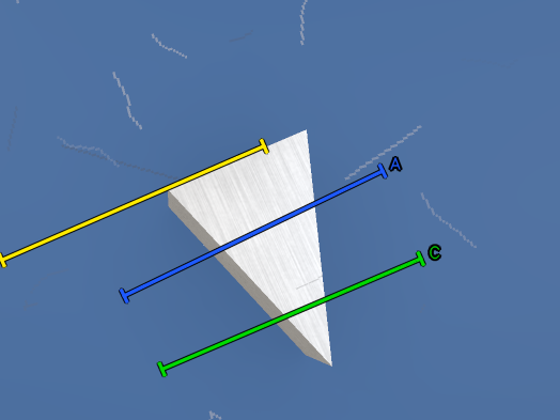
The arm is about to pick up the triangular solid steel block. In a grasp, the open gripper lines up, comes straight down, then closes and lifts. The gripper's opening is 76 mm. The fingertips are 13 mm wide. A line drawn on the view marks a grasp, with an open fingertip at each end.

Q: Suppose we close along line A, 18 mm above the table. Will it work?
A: Yes.
